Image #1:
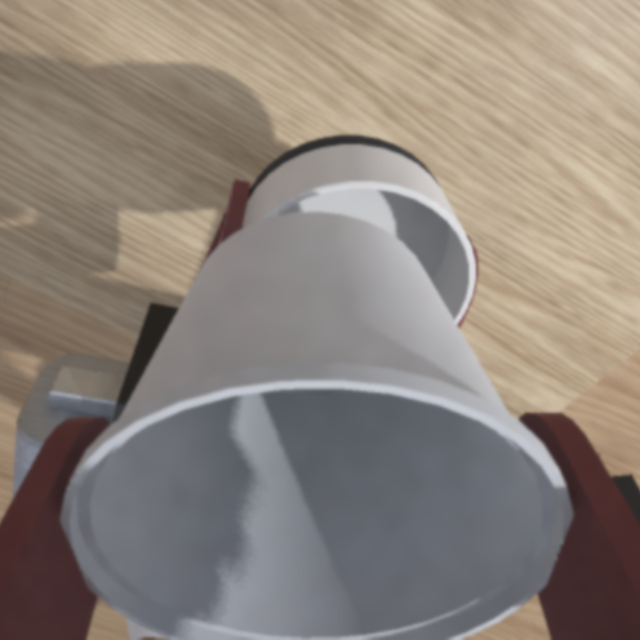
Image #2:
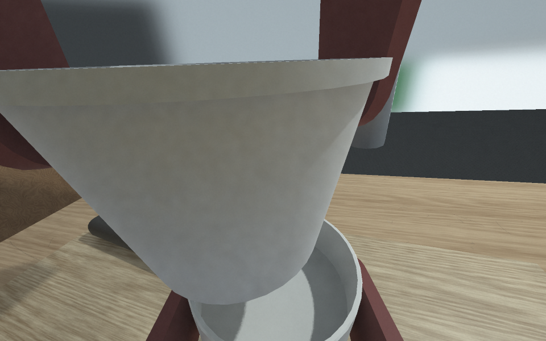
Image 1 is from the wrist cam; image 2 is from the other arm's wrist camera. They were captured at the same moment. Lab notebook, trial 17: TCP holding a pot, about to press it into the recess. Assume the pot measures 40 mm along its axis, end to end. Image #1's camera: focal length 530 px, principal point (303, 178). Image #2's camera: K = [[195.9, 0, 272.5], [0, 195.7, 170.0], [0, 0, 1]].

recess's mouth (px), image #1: (353, 289)
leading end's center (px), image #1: (311, 312)
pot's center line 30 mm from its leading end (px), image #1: (314, 473)
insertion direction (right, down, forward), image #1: [-0.03, -0.46, 0.89]
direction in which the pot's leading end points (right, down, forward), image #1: [0.00, -0.48, 0.88]
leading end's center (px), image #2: (239, 221)
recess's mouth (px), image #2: (274, 254)
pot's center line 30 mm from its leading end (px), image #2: (222, 115)
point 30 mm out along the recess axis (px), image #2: (273, 166)
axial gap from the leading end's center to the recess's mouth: 0.0115 m
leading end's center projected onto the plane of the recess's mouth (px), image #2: (242, 249)
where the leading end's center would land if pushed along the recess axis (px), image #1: (309, 273)
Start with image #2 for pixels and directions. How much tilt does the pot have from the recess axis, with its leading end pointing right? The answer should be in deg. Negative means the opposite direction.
1
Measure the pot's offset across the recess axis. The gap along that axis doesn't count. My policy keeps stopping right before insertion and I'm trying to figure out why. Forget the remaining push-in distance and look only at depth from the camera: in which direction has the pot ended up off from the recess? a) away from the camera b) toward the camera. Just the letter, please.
a
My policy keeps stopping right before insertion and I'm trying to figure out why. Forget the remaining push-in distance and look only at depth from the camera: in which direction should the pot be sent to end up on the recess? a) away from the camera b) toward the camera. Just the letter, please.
b
